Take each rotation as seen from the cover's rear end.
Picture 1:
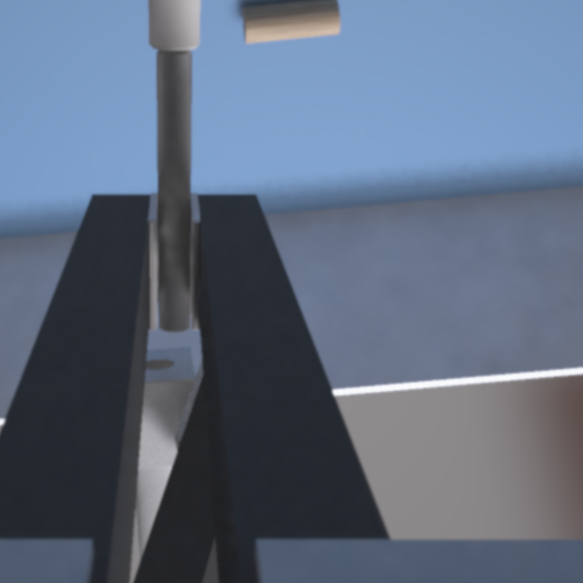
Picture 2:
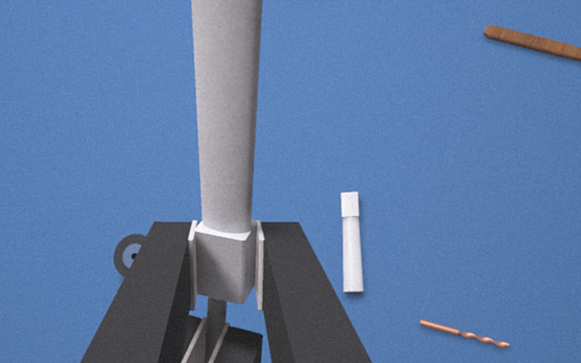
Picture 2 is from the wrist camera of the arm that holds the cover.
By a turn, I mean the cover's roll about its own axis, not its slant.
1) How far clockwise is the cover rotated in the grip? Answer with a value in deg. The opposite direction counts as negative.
21
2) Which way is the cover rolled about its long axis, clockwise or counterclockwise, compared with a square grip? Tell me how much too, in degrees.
Clockwise, 21°
